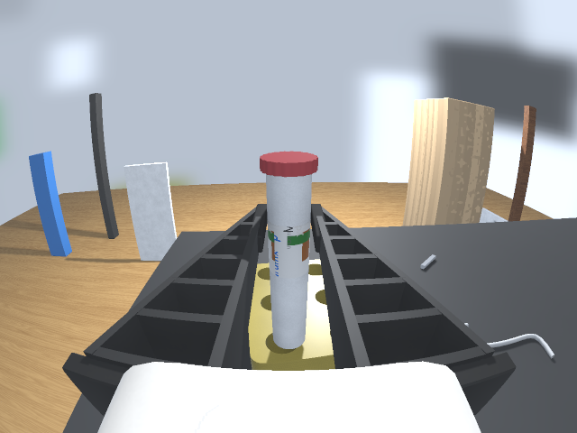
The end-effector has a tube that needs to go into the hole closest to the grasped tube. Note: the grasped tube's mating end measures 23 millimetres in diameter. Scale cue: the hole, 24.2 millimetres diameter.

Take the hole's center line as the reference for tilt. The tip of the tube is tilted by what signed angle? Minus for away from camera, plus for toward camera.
-4°
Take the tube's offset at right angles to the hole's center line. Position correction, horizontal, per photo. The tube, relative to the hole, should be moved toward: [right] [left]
Left
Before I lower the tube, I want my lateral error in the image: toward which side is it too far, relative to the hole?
The right.
